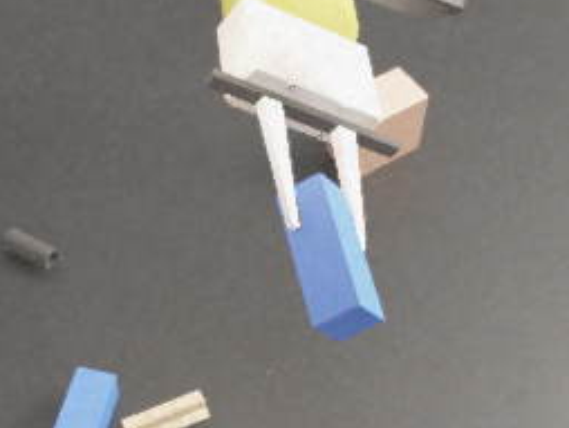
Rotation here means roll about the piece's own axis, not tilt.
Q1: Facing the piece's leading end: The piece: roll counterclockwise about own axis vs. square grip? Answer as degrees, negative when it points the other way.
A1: -24.1
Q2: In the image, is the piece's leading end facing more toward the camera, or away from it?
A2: Toward
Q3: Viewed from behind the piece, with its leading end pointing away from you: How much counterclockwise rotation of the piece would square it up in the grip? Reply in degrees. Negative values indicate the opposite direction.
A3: -24.1
